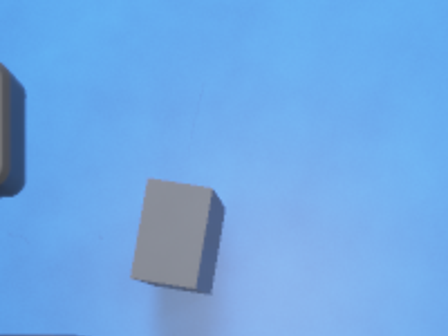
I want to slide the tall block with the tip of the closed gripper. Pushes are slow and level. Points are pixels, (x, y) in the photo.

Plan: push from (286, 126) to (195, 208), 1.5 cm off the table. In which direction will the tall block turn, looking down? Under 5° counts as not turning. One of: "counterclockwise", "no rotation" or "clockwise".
counterclockwise
